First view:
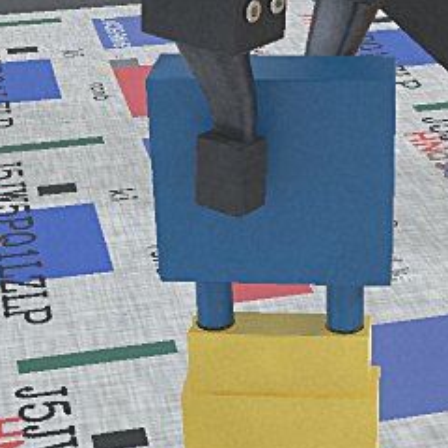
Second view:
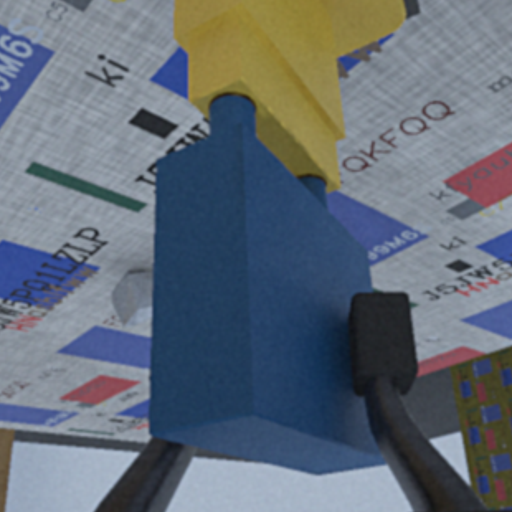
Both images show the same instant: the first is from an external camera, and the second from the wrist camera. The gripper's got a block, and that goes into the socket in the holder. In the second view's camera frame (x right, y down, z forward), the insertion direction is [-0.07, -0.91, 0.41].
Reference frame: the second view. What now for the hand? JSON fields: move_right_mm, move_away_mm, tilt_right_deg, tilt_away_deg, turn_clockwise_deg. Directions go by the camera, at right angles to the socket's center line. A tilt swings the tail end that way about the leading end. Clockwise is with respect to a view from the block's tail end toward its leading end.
{"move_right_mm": 0.1, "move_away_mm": 0.0, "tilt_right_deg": 0, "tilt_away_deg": 0, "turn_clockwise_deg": 0}

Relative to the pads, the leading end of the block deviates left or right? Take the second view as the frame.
Left

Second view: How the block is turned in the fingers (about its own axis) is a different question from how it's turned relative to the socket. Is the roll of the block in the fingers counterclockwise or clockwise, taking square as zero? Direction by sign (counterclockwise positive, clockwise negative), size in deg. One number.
+29.0
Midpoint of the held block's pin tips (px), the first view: [280, 322]
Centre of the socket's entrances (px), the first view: [280, 323]
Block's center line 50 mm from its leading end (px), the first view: [274, 121]
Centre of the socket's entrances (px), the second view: [273, 150]
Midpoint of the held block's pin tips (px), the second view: [272, 151]
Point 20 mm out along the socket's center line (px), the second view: [278, 233]
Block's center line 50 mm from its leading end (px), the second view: [287, 382]
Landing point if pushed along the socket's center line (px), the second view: [272, 150]
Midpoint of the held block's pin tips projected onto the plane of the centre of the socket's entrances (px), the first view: [280, 323]
